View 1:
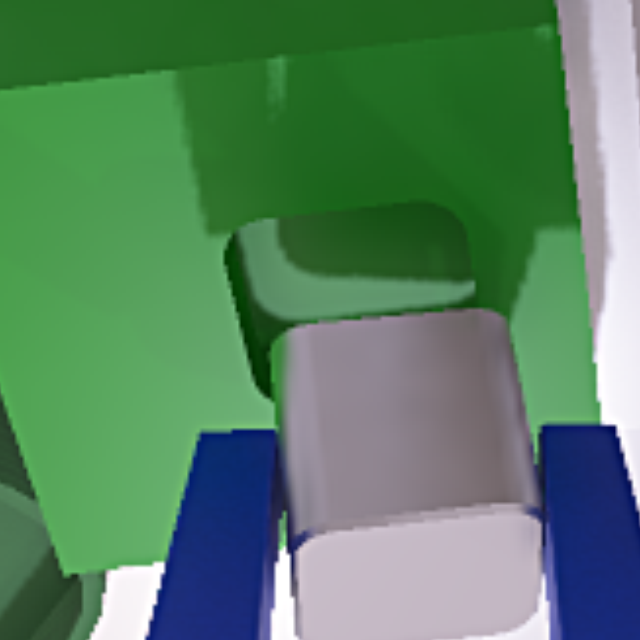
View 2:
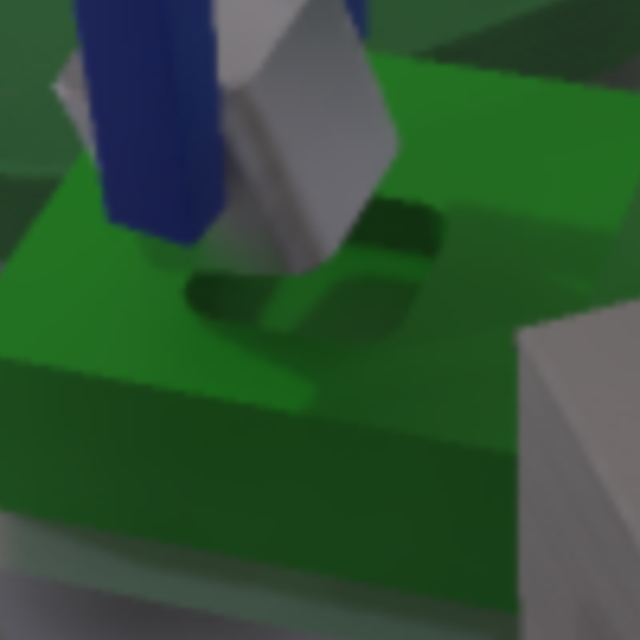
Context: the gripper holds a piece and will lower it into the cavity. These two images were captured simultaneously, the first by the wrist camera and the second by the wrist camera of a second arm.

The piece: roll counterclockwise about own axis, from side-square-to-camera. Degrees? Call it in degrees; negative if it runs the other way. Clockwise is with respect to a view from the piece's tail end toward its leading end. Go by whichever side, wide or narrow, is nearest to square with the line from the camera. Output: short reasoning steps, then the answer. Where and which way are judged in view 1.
Across its leading end, its midline runs from (279, 394) to (500, 372)
Square to the camera, that would run from (280, 399) to (500, 367)
So it's rolled about 4° clockwise
Answer: -4

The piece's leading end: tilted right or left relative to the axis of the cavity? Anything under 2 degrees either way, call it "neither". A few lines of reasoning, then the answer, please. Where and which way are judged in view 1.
Leading end at (391, 383)
20 mm back along its center line: (417, 567)
If it were straight, that would be at (391, 530)
The difference has a component of 27.3 px right
At about 11.72 px/mm, that's 27.3 / 11.72 = 2.3 mm
Its tail end leans asin(2.3 / 20) = 7° that way, so its leading end points left
Answer: left

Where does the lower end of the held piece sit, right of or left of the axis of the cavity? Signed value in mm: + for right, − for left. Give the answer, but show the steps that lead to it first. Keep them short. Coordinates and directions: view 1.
Leading end at (391, 383), cavity at (357, 308)
Gap along the axis ≈ 8.7 mm
Pushed straight in, it lands at (391, 327)
Its miss has a component of 34.0 px right
Scale that way ≈ 10.41 px/mm
Offset = 34.0 / 10.41 = 3.3 mm
Answer: 3.3

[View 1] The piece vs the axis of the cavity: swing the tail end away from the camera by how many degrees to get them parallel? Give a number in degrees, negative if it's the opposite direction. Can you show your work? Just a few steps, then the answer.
Leading end at (391, 383)
20 mm back along its center line: (417, 567)
If it were straight, that would be at (391, 530)
The difference has a component of 43.4 px farther from the camera
At about 8.5 px/mm, that's 43.4 / 8.5 = 5.1 mm
Its tail end leans asin(5.1 / 20) = 15° that way, so its leading end points closer to the camera
Answer: -15

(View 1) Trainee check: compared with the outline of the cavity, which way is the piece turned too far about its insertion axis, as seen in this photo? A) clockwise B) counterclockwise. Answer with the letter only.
A

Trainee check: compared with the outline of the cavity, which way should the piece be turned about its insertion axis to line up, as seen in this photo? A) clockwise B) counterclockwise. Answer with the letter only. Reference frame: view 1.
B

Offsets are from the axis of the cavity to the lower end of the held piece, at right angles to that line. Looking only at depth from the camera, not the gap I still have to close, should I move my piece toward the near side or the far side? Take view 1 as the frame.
Toward the near side.
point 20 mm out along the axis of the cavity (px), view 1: (354, 443)
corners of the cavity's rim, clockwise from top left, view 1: (215, 224), (461, 195), (489, 386), (261, 413)
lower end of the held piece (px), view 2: (274, 202)
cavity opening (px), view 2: (317, 259)
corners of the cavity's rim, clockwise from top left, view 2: (249, 174), (459, 209), (390, 350), (169, 311)
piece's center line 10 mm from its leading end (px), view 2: (236, 121)
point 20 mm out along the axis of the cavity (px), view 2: (302, 93)
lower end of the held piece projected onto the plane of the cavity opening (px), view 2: (281, 271)
